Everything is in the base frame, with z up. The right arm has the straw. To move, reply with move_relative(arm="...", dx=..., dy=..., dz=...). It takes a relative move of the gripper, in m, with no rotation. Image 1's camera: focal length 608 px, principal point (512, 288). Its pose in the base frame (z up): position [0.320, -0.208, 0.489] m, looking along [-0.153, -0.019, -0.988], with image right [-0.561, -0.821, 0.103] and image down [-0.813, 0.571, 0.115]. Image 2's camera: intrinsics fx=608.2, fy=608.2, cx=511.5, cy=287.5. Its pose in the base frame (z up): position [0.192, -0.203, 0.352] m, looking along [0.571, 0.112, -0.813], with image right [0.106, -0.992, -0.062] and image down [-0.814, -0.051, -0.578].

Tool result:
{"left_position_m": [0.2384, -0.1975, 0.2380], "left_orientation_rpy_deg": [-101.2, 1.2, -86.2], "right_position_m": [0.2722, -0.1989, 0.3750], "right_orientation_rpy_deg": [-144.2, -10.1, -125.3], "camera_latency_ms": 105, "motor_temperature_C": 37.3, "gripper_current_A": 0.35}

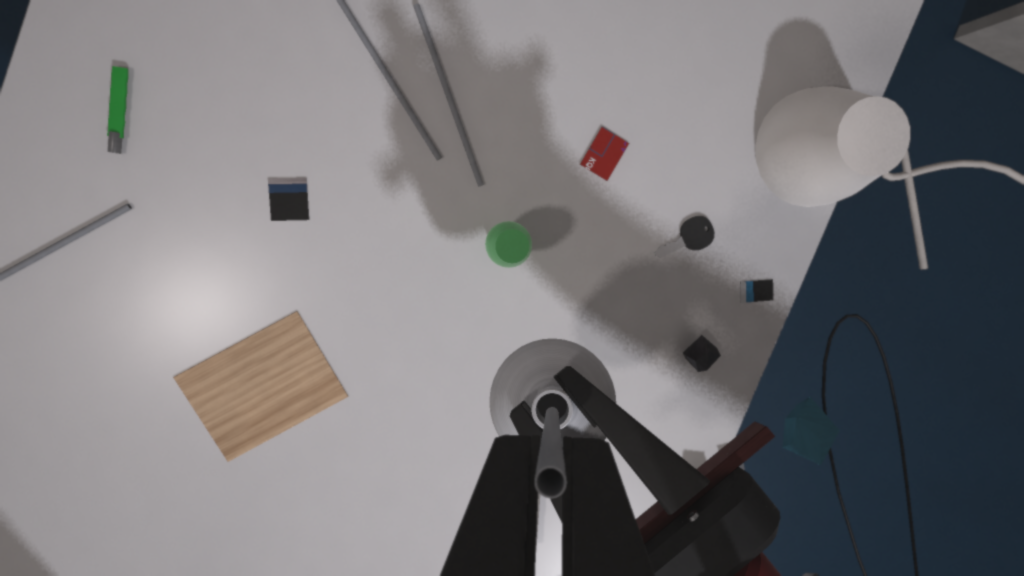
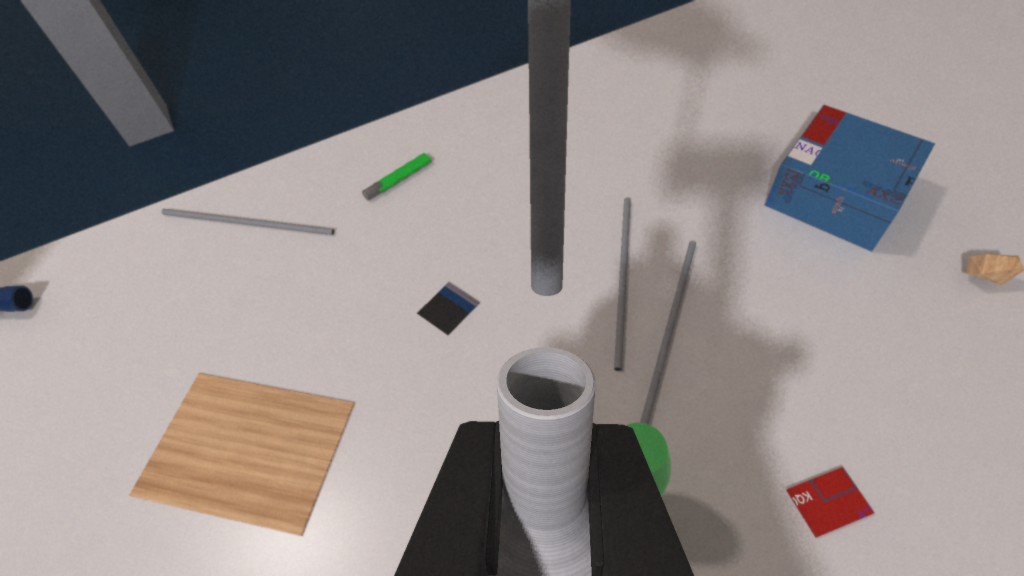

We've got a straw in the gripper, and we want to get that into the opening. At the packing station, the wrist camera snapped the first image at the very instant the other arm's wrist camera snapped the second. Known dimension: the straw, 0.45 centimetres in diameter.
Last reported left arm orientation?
[-101.2, 1.2, -86.2]

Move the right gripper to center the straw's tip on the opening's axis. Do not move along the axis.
move_relative(arm="right", dx=0.0000, dy=0.0000, dz=0.0000)

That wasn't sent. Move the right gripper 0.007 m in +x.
move_relative(arm="right", dx=0.0070, dy=0.0000, dz=0.0000)
